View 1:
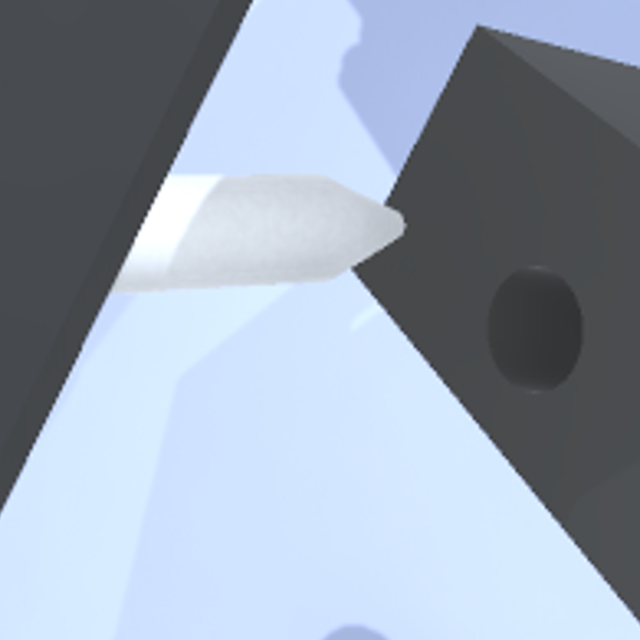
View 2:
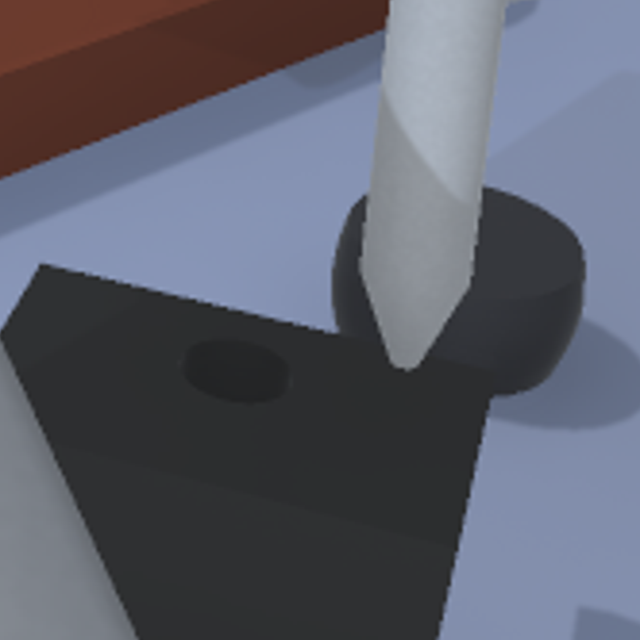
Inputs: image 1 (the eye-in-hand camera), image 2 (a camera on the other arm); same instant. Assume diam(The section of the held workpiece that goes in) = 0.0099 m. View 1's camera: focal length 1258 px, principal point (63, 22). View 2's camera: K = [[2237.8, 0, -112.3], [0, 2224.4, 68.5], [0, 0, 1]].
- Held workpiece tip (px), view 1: (396, 224)
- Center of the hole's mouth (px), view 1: (533, 328)
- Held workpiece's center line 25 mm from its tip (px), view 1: (168, 233)
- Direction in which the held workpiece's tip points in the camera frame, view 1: [0.91, 0.04, 0.42]
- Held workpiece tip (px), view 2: (404, 363)
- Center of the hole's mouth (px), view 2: (236, 370)
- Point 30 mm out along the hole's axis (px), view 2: (280, 94)
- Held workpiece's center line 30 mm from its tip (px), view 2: (441, 56)
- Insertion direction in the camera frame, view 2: [-0.06, 0.89, 0.45]
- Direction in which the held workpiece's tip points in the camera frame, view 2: [-0.04, 0.95, 0.30]
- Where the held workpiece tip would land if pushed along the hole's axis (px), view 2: (395, 408)
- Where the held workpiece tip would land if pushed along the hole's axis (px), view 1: (437, 231)
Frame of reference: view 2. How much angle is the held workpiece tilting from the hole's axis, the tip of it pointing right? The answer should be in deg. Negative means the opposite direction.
4
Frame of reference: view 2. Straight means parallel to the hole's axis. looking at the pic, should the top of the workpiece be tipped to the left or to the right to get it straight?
right
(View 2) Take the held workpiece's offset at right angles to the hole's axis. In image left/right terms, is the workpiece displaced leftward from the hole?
No
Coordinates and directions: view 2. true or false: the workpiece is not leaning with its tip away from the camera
true
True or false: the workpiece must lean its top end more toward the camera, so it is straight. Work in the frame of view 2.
True
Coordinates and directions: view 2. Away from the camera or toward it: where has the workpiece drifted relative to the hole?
Toward it
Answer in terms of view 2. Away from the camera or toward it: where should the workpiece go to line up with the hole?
Away from it
